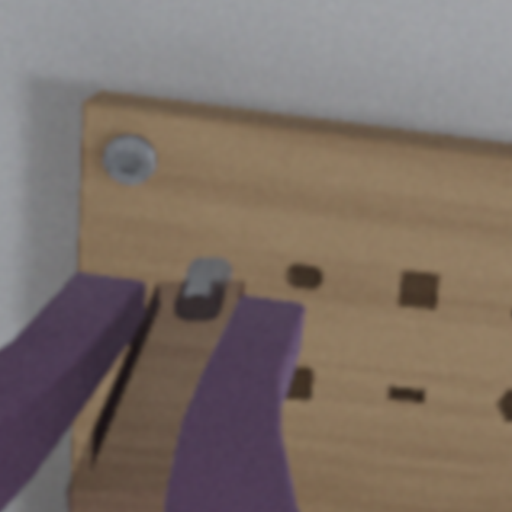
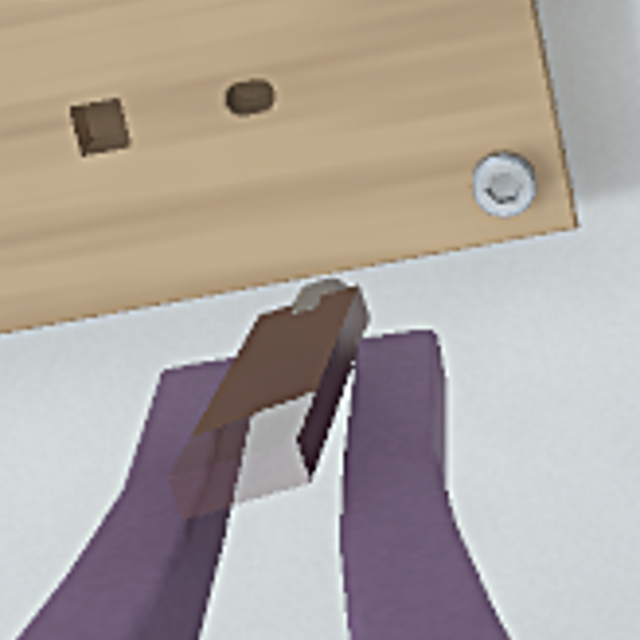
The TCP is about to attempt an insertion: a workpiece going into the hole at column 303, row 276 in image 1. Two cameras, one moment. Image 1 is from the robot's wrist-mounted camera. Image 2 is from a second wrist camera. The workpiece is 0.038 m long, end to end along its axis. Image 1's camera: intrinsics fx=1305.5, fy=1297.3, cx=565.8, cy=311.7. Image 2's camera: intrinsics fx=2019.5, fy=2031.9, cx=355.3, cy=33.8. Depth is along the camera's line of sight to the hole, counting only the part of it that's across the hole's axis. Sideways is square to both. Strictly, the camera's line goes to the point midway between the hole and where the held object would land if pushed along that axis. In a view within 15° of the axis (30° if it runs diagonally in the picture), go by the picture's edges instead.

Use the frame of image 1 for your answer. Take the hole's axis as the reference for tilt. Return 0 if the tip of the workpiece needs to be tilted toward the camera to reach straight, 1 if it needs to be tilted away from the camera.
1

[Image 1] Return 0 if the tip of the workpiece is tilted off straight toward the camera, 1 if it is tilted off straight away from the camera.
0

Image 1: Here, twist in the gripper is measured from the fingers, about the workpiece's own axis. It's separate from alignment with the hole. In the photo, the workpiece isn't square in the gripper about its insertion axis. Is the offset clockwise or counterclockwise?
Counterclockwise

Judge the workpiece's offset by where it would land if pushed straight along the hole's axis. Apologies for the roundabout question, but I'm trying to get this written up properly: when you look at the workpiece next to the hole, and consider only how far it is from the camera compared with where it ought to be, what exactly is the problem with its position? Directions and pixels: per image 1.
It's too close to the camera

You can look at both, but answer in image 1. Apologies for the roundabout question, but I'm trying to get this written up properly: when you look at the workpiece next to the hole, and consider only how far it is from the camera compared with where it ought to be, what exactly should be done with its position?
Move it farther from the camera

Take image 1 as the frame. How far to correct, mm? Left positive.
-8.6 mm

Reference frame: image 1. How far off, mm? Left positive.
8.6 mm

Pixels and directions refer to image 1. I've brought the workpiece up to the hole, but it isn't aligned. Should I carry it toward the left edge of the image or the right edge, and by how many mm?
The right edge, 8.6 mm

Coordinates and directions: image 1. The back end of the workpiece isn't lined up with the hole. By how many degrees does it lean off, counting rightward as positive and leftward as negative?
+4°

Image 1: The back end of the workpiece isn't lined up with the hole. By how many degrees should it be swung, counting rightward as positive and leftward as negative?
-4°
